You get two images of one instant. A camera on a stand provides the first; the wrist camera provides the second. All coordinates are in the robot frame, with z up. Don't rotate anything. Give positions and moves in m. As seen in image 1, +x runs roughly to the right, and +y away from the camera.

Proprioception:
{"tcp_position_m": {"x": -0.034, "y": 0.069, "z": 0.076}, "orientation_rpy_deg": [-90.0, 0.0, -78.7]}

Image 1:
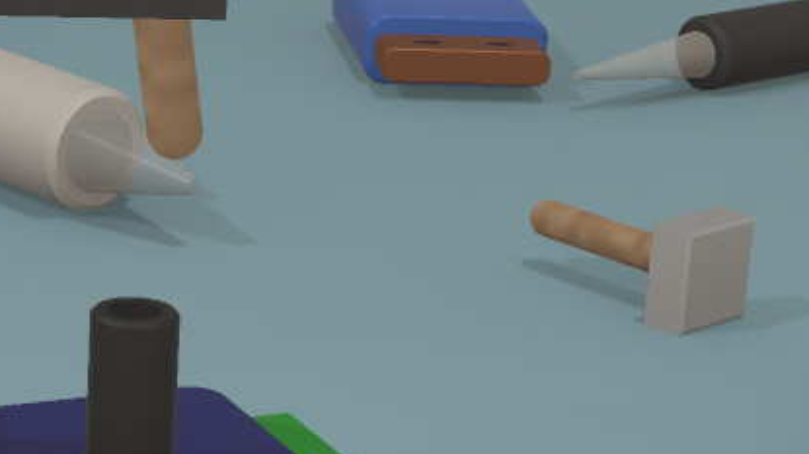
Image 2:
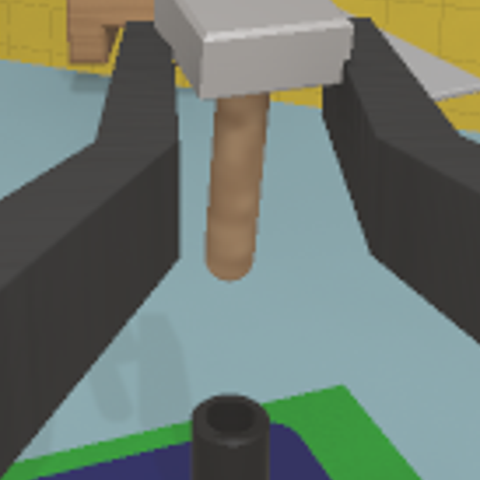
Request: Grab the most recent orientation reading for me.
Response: [-90.0, 0.0, -78.7]

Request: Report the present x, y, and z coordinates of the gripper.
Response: {"x": -0.034, "y": 0.069, "z": 0.076}

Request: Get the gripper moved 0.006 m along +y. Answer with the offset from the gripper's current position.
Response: {"x": 0.000, "y": 0.006, "z": 0.000}
